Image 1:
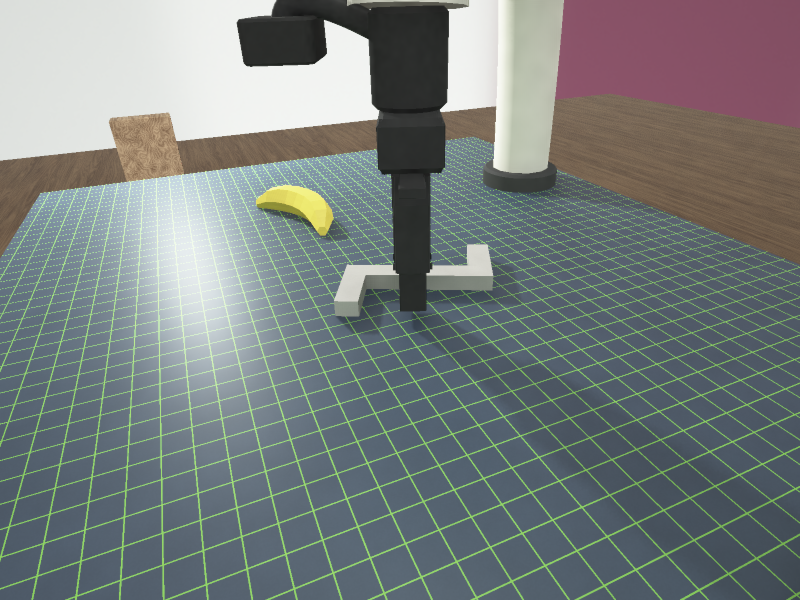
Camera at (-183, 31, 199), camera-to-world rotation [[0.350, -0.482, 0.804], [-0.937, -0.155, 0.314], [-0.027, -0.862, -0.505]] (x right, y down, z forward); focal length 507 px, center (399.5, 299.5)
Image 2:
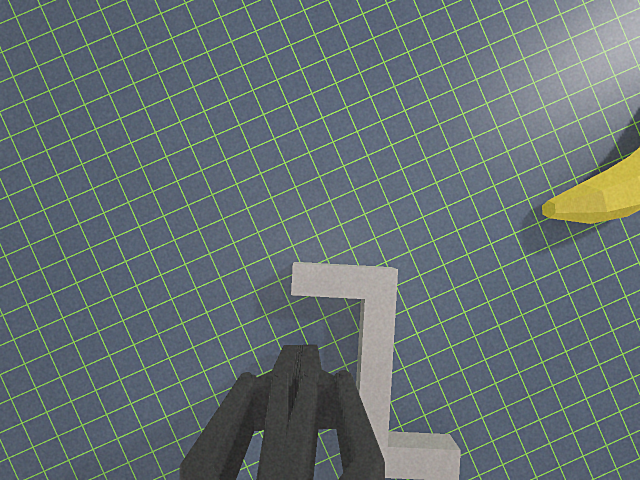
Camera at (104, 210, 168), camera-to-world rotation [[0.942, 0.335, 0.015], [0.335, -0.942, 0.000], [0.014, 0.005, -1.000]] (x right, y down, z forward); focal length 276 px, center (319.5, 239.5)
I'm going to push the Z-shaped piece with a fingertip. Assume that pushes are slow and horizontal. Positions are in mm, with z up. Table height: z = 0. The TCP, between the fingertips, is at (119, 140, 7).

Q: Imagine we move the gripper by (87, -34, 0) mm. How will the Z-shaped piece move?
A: It slides, and turns counterclockwise by about 30° (seen from above).

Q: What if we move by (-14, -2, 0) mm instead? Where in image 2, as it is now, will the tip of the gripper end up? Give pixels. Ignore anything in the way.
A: (276, 356)

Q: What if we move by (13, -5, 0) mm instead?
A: (319, 376)

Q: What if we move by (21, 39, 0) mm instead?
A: (356, 310)

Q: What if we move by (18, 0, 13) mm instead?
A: (330, 382)

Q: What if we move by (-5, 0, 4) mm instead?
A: (291, 361)
